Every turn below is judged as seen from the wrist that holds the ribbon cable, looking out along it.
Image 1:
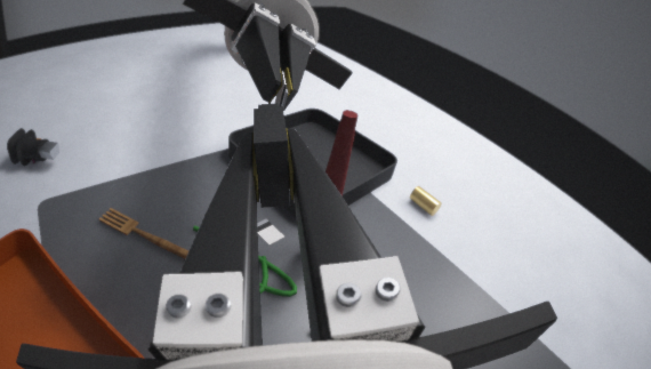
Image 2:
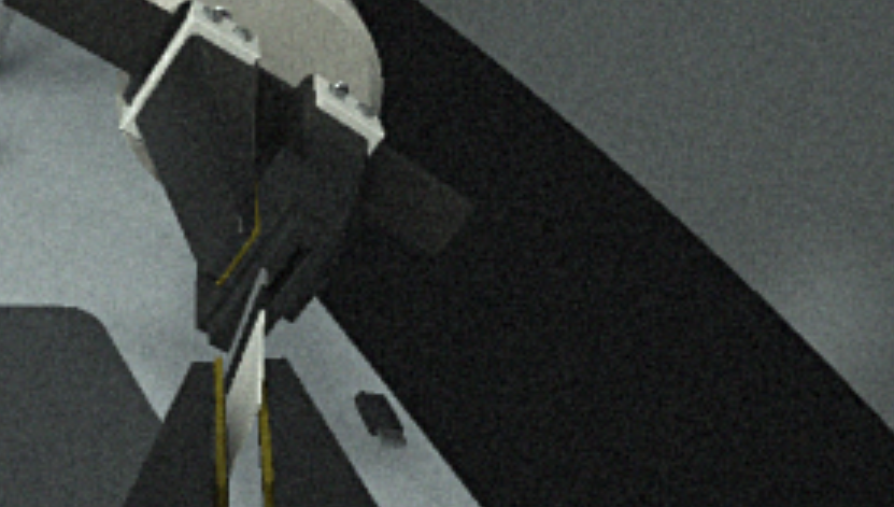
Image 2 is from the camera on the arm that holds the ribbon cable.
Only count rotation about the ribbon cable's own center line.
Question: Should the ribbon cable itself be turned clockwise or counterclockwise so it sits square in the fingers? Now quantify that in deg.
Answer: Counterclockwise, 19°

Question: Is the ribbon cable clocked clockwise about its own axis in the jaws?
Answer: Yes

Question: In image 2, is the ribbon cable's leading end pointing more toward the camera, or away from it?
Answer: Away
